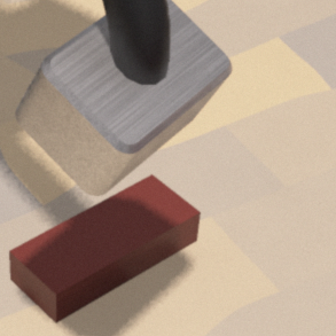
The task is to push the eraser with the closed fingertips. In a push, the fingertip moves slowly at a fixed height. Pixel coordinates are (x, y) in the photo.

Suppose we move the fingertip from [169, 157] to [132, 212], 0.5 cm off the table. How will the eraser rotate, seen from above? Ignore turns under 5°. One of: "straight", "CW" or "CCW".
straight
